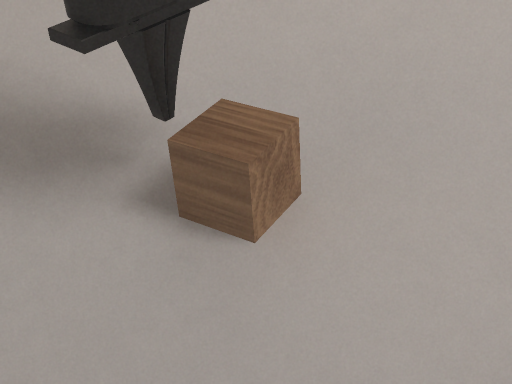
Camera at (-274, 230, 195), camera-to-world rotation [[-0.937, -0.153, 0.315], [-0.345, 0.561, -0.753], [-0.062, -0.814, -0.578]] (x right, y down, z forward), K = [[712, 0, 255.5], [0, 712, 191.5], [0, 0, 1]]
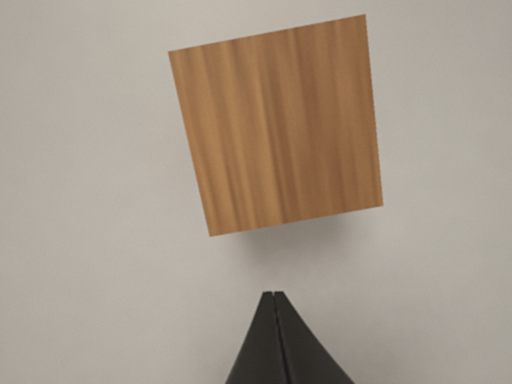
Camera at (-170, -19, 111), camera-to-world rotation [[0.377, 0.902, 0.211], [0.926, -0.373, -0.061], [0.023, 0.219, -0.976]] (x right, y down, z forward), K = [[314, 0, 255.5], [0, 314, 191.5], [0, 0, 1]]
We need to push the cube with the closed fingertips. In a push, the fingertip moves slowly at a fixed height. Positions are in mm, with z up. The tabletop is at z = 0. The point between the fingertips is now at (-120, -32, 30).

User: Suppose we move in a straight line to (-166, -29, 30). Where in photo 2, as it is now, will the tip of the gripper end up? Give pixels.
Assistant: (216, 148)

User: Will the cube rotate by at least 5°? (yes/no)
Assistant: yes
